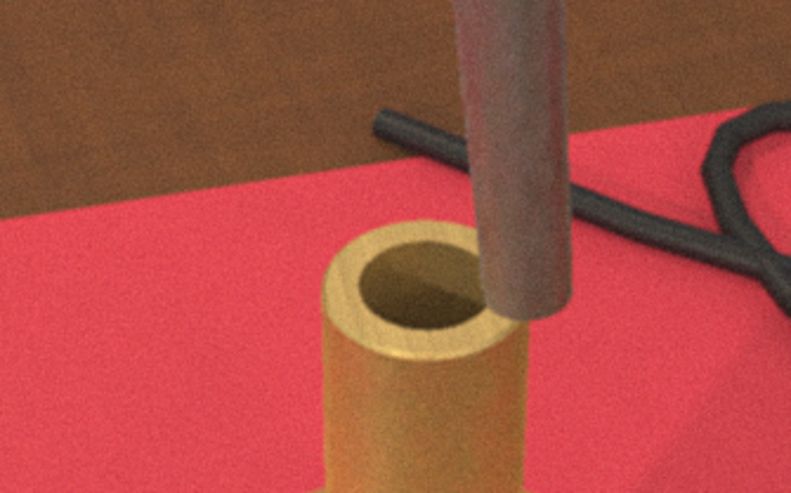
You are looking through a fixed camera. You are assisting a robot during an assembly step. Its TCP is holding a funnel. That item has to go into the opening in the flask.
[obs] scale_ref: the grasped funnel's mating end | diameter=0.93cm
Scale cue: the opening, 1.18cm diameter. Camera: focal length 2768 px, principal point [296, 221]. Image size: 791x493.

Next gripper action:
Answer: Swing the funnel's back end 5° right and 3° towards the camera, pivoting on its leading end. Move the funnel 8.6 mm left and 7.0 mm away from the camera. Then slide it straight in.
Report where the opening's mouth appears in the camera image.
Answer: [426, 285]
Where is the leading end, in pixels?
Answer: [528, 293]
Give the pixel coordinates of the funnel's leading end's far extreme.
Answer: [528, 265]
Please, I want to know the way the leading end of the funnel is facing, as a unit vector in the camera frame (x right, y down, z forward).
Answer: [0.10, 0.80, 0.59]
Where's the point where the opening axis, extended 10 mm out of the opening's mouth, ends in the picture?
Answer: [427, 195]
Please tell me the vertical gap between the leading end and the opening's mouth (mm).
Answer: 5.5 mm
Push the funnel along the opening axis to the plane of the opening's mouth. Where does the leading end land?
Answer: [526, 342]
